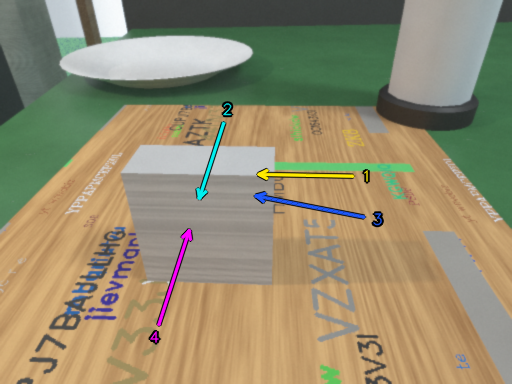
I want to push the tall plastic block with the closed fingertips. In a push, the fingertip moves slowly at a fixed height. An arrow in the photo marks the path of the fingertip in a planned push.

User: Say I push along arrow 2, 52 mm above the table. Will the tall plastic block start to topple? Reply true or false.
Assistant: true
